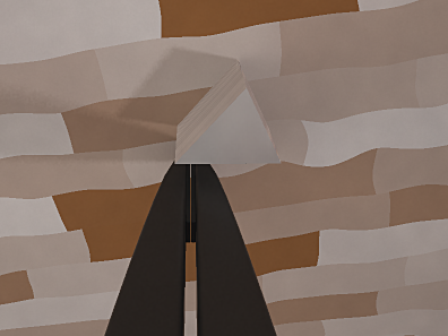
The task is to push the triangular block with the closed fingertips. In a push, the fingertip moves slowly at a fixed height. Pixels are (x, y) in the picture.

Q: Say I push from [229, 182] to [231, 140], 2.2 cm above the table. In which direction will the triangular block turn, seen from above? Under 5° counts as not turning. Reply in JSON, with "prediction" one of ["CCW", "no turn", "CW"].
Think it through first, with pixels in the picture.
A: In the picture, it goes mostly up.
The center of mass is at [230, 121]. Projected to the push's height, it's at [231, 128].
The push's line passes through the center of mass.
Pushing up, through the center of mass, slides it with almost no turn.
Answer: {"prediction": "no turn"}
